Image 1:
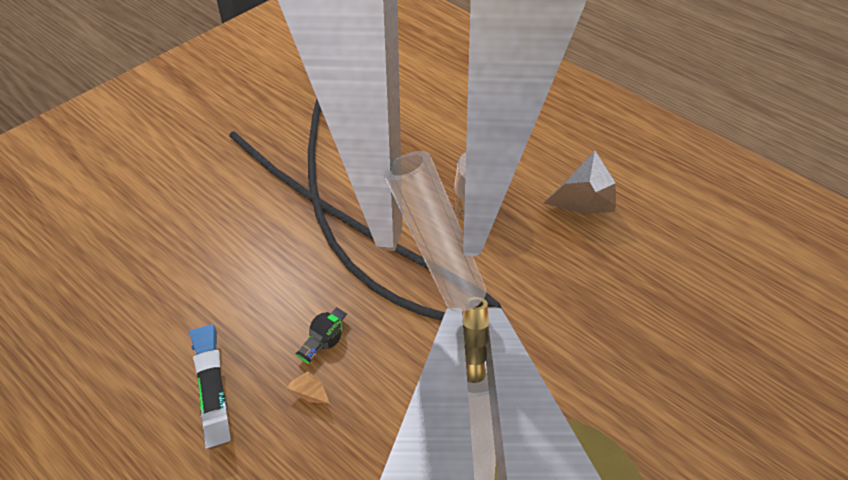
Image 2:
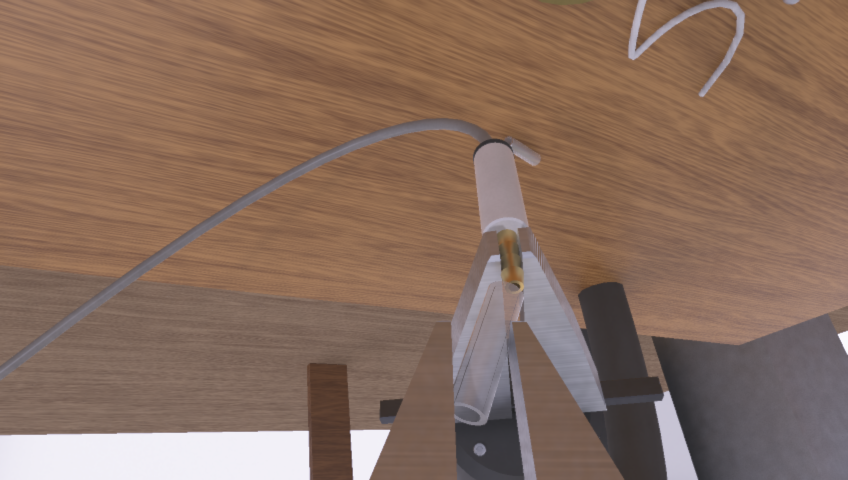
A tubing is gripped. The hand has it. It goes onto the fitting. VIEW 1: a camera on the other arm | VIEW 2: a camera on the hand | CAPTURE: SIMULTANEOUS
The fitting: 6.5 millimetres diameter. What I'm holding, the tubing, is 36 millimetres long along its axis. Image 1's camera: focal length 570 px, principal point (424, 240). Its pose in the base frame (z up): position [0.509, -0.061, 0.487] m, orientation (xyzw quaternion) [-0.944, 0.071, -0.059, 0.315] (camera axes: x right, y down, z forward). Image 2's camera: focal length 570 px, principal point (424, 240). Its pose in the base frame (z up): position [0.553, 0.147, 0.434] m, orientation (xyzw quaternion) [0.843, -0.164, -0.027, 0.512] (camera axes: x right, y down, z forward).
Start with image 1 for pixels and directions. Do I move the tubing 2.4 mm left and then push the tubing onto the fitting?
Not yet. That move goes the wrong way. Tilt the tubing's tail end 20° right and 9° away from the camera, pivoting on its leading end. Move the tubing 2.4 mm right. Then slide it straight on.
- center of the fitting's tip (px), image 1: (476, 303)
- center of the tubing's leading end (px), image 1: (466, 296)
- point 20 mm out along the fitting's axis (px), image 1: (479, 226)
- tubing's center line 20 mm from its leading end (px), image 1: (435, 229)
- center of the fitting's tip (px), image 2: (514, 287)
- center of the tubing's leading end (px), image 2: (506, 292)
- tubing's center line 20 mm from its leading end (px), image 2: (485, 354)
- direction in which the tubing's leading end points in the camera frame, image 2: [0.34, -0.71, 0.62]
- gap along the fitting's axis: 1.8 mm
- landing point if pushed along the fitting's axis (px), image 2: (505, 287)
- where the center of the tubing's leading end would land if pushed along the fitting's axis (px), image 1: (465, 303)
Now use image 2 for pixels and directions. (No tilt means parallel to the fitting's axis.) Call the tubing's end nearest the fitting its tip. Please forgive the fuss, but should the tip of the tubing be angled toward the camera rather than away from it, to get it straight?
No
